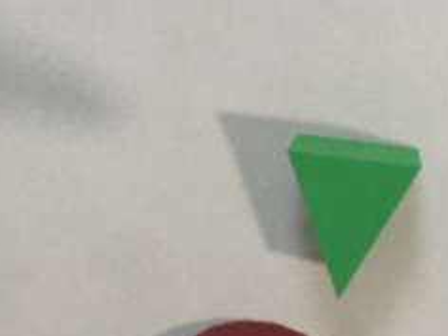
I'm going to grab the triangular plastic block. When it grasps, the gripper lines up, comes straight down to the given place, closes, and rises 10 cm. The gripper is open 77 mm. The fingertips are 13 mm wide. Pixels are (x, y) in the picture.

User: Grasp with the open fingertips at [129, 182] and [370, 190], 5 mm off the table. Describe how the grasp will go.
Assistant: A finger hits the triangular plastic block on the way in.
